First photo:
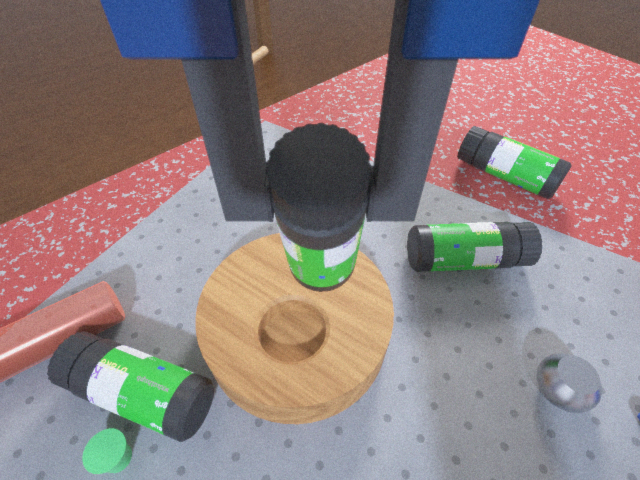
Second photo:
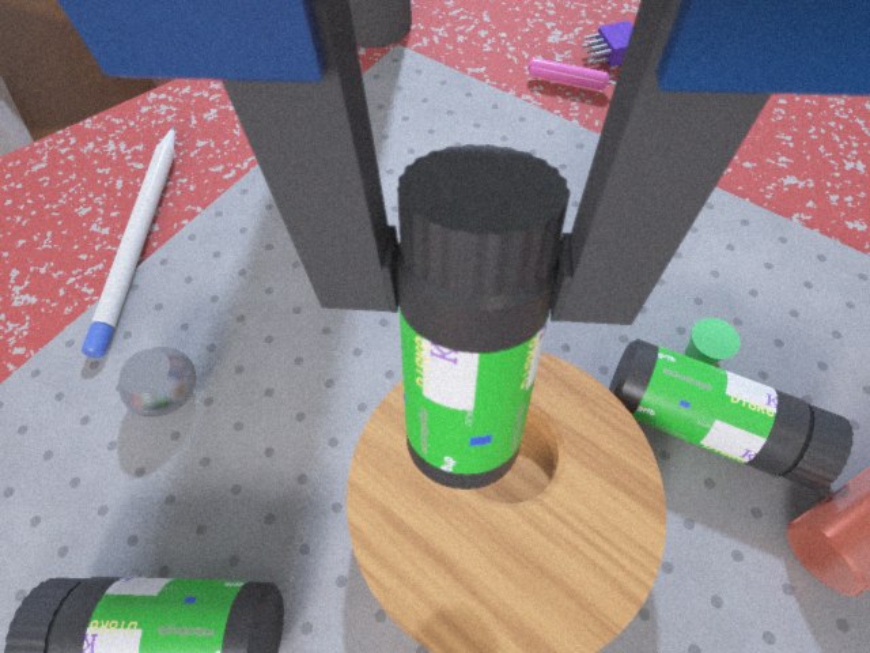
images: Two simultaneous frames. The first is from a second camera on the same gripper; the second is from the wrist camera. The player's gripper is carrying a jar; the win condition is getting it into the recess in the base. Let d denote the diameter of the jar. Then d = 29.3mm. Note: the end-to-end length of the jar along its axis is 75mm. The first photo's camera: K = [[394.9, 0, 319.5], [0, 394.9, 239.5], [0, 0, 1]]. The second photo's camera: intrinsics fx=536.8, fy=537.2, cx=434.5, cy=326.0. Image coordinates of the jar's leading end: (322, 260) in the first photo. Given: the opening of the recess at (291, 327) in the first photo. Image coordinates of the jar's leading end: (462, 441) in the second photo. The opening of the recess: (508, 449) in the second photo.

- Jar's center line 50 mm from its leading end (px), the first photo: (320, 208)
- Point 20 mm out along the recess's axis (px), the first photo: (289, 307)
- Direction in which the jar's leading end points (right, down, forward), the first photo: [0.02, 0.38, 0.92]
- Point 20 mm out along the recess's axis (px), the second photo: (513, 431)
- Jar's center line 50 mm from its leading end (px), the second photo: (474, 299)
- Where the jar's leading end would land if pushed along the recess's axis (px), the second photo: (461, 477)
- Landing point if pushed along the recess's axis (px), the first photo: (321, 309)

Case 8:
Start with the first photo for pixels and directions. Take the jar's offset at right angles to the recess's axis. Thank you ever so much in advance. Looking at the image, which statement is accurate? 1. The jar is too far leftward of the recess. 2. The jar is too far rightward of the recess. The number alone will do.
2

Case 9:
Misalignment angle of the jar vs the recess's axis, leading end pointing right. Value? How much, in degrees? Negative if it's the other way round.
2

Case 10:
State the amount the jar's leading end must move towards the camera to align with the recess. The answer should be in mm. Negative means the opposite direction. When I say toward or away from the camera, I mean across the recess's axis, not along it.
10

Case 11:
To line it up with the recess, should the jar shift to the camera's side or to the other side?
the camera's side

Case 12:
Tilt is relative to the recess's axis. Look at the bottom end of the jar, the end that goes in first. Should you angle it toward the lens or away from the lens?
toward

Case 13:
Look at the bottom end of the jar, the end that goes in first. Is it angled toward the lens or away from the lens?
away
